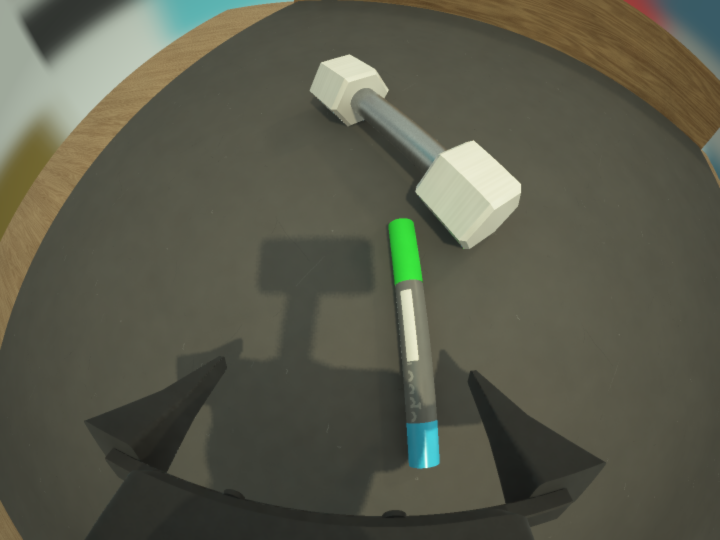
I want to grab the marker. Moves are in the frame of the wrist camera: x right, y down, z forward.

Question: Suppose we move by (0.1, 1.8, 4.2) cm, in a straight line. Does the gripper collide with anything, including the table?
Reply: Yes

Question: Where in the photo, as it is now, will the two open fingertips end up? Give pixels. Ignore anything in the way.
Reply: (259, 370) and (442, 380)

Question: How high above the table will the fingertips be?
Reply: -0.8 cm

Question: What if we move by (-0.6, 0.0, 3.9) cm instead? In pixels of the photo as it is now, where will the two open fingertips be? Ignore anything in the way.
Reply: (245, 342) and (435, 352)

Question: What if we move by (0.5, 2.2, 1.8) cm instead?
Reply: (253, 391) and (461, 401)

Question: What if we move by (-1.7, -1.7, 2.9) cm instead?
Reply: (219, 315) and (419, 327)

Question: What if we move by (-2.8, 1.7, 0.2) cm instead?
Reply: (184, 385) and (403, 412)
